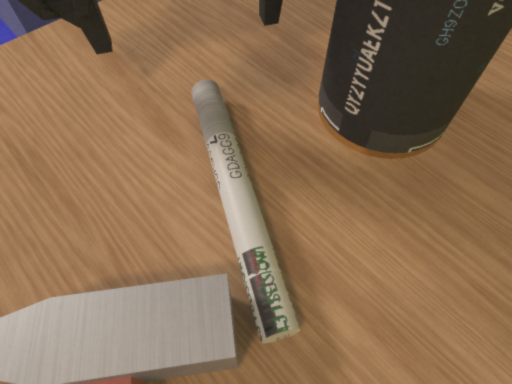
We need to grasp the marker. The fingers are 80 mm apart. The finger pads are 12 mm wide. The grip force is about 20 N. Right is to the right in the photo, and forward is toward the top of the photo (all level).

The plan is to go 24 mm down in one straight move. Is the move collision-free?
Yes
